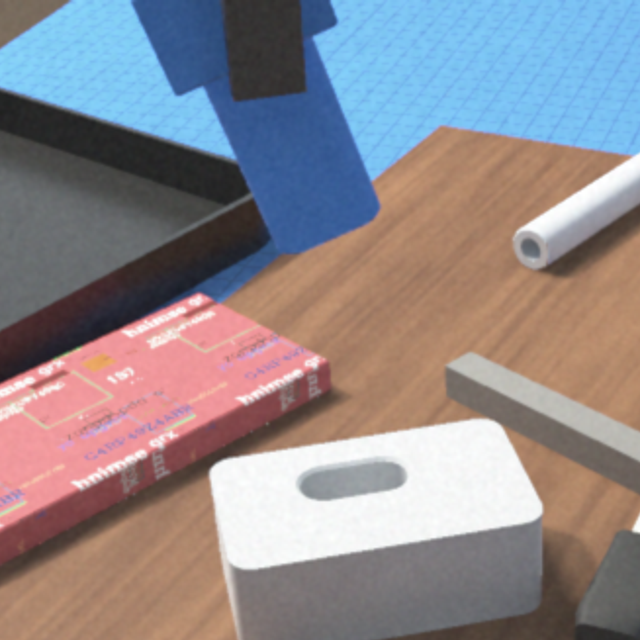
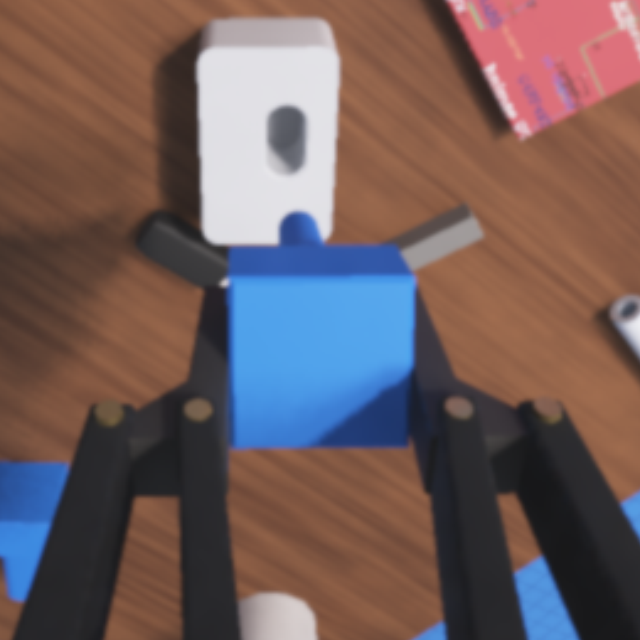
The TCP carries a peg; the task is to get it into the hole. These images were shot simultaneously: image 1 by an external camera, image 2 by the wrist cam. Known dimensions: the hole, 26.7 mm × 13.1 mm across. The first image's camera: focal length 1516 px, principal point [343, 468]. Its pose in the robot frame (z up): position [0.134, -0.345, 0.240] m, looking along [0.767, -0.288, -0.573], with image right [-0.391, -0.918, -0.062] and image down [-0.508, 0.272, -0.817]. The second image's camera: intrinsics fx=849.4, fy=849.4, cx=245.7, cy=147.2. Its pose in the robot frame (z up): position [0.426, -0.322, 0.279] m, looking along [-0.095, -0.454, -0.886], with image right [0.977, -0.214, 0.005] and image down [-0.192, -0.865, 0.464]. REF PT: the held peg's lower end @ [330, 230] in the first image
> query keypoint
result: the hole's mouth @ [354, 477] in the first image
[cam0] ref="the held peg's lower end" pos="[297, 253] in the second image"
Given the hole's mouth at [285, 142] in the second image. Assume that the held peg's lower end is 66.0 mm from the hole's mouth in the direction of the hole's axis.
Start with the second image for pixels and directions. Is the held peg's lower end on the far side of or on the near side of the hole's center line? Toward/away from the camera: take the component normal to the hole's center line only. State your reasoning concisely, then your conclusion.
The second image: tip at [297, 253], hole at [285, 142]
The first image: tip at [330, 230], hole at [354, 477]
Let g be the gap along the axis, d the offset away from the second image's camera, and s the offset to the right in the second image
s ≈ 0.3 mm
In the second image it looks 29.4 mm out along the axis: 0.46 g + 0.89 d = 29.4
In the first image it looks 53.8 mm out along the axis: 0.82 g + 0.15 d + 0.56 s = 53.8
Solving: g = 65.6 mm, d = -0.9 mm
So: near side
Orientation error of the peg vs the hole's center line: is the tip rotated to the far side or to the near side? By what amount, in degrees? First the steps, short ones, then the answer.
Tip at [297, 253]
50 mm back along its center line: [312, 327]
If it were straight, that would be at [311, 389]
The difference has a component of 54.6 px to the near side
At about 3.68 px/mm, that's 54.6 / 3.68 = 14.8 mm
Its rear end leans asin(14.8 / 50) = 17° that way, so its tip points to the far side
So: far side, 17°
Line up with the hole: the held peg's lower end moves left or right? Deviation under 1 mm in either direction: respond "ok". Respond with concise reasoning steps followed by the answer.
Tip at [297, 253], hole at [285, 142]
Gap along the axis ≈ 66.0 mm
Pushed straight in, it lands at [286, 139]
Its miss has a component of 0.9 px right
Scale that way ≈ 3.01 px/mm
Offset = 0.9 / 3.01 = 0.3 mm
So: ok
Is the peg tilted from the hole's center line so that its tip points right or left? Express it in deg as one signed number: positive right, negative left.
-2
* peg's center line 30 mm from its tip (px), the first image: [278, 110]
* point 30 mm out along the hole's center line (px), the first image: [346, 372]
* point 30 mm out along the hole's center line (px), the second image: [290, 188]
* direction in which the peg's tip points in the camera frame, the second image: [0.00, -0.18, 0.98]
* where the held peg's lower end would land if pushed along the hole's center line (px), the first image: [349, 478]
